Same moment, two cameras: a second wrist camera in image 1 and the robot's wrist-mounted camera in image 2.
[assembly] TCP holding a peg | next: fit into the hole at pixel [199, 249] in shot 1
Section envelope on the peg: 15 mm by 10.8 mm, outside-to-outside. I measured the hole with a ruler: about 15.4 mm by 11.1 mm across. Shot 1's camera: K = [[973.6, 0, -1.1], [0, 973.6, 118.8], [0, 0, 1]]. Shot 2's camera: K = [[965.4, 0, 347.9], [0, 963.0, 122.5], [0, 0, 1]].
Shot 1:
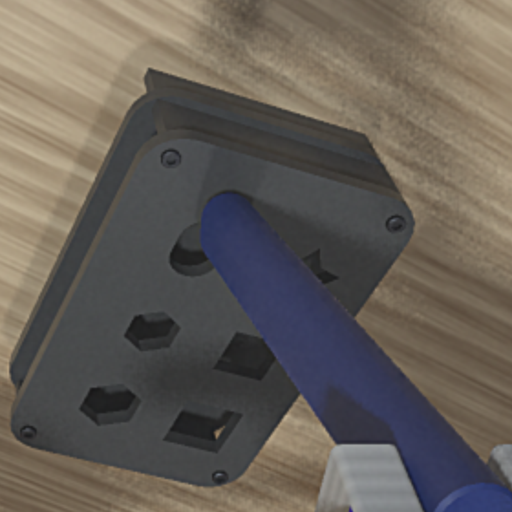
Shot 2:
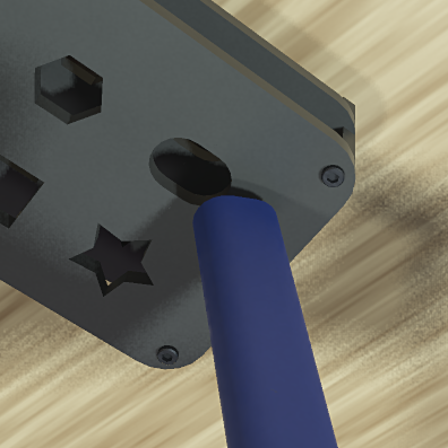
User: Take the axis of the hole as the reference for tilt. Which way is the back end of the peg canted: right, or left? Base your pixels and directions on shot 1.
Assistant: It's canted right.
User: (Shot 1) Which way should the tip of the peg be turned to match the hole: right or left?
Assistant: Right
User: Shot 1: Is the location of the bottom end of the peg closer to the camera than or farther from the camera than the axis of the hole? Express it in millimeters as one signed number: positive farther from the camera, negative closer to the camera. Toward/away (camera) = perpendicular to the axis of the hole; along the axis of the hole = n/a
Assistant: -8.2
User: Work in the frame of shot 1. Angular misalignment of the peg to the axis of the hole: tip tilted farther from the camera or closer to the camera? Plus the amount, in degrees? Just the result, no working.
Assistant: 14° farther
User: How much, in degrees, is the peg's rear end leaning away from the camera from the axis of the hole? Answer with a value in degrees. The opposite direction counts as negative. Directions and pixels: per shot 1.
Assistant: -14
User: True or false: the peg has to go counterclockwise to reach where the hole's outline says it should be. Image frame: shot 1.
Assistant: False.
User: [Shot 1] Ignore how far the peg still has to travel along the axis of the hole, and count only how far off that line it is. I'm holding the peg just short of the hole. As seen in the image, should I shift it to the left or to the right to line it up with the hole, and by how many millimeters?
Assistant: To the left, 6.6 mm
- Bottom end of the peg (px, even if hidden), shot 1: (225, 226)
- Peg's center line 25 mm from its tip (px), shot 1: (266, 278)
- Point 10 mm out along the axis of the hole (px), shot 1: (207, 280)
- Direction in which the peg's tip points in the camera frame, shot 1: [-0.07, -0.27, 0.96]
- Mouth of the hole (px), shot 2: (190, 172)
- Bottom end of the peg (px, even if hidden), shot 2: (235, 219)
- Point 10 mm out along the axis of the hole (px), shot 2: (181, 201)
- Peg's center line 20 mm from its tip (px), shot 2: (252, 300)
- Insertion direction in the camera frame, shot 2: [0.00, -0.44, 0.90]
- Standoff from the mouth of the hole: 4.8 mm
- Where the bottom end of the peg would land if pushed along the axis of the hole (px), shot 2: (237, 205)
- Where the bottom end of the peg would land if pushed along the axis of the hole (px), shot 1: (221, 212)
